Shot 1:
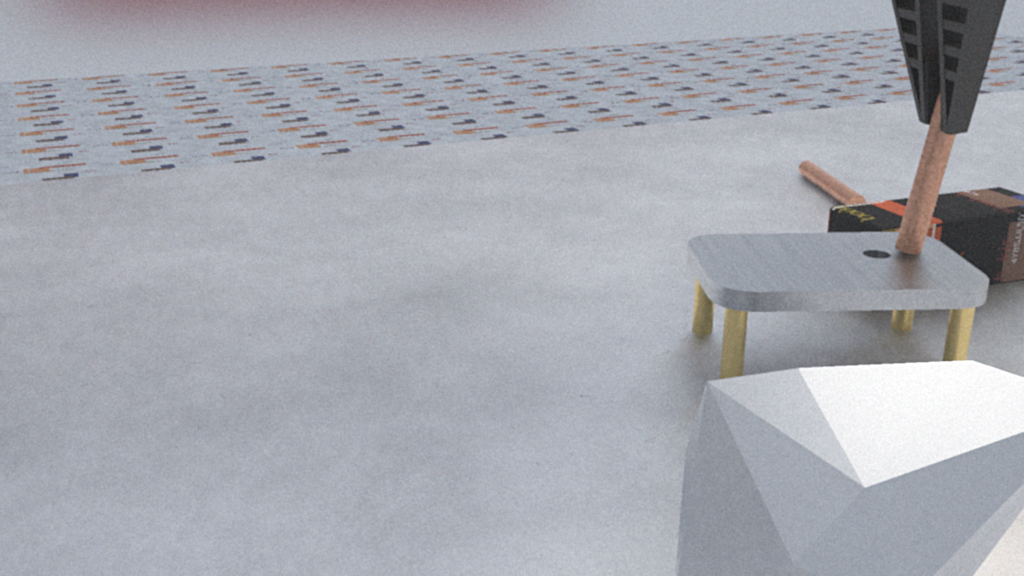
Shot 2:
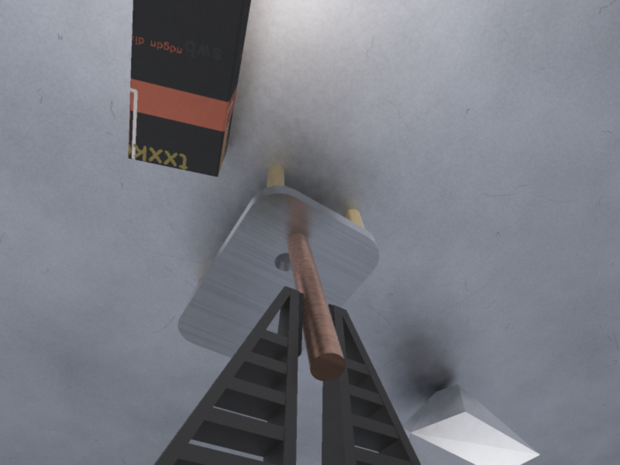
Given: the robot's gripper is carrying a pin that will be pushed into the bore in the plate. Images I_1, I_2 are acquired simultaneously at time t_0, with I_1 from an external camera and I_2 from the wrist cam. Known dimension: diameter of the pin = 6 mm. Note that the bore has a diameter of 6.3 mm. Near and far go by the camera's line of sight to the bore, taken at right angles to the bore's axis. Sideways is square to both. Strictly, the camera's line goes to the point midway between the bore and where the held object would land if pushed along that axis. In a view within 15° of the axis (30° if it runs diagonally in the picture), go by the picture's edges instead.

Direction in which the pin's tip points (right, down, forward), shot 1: [-0.16, 0.93, 0.33]
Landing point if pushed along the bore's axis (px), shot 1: (907, 252)
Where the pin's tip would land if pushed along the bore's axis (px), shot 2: (297, 242)
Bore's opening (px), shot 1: (876, 254)
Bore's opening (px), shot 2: (285, 262)
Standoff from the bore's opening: 1 mm
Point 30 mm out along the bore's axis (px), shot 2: (286, 341)
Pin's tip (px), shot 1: (907, 250)
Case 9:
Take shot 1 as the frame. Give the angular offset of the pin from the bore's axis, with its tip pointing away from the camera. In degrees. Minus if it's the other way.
-4
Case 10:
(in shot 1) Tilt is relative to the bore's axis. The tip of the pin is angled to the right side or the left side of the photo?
It is angled to the left side.
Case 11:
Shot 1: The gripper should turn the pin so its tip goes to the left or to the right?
So the tip goes to the right.
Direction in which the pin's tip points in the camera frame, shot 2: [-0.13, -0.40, 0.91]
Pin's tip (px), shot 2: (297, 243)
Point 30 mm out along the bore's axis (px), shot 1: (893, 126)
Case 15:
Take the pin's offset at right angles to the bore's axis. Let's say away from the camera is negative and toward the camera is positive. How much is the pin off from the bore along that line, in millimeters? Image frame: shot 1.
-4 mm
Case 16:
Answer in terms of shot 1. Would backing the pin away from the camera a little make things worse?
Yes
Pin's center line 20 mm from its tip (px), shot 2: (306, 280)
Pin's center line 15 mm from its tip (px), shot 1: (925, 188)
